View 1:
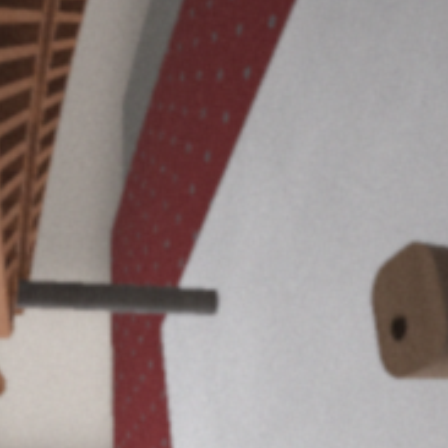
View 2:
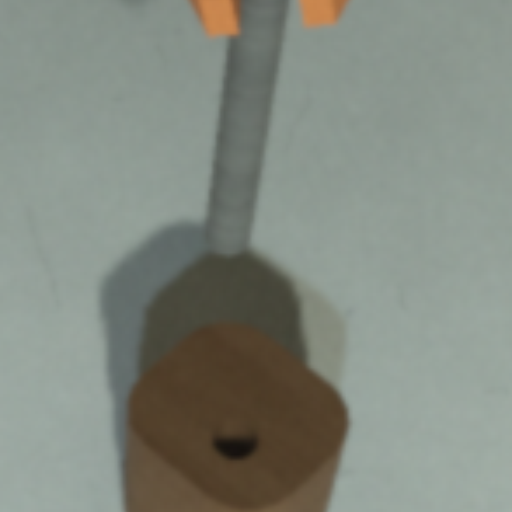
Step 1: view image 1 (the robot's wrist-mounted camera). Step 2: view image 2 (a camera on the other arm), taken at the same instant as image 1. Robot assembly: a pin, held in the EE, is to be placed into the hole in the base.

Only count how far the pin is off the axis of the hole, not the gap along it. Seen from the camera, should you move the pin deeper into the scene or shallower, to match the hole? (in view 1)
Shallower

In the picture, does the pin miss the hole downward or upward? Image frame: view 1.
It misses upward in the picture.

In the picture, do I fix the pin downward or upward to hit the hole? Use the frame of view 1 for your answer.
Fix it downward in the picture.

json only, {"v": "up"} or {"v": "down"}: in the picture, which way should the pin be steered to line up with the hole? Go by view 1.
{"v": "down"}
